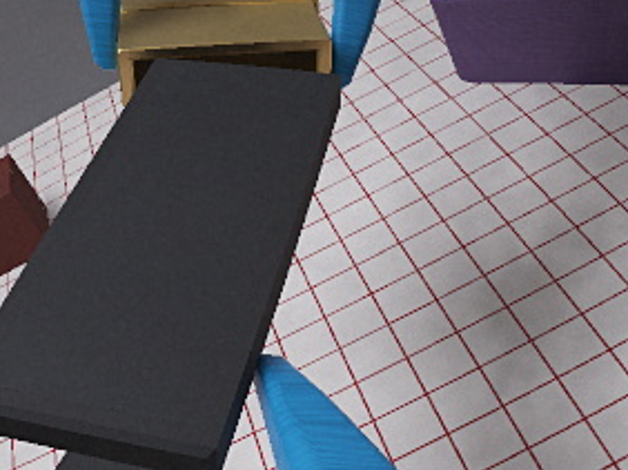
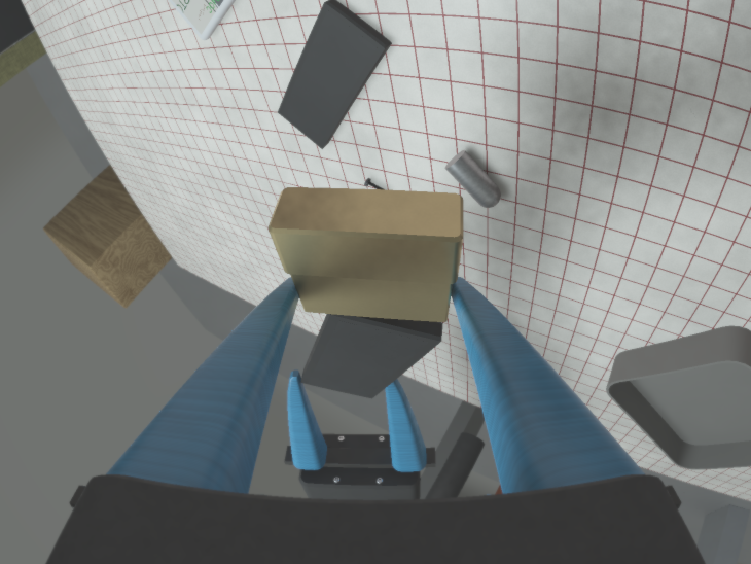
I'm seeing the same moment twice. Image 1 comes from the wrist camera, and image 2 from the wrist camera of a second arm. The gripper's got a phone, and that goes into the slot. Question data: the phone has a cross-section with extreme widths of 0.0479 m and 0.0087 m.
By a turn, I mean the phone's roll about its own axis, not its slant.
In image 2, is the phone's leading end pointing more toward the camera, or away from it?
toward
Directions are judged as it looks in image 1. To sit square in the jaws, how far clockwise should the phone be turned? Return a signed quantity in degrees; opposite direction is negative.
8
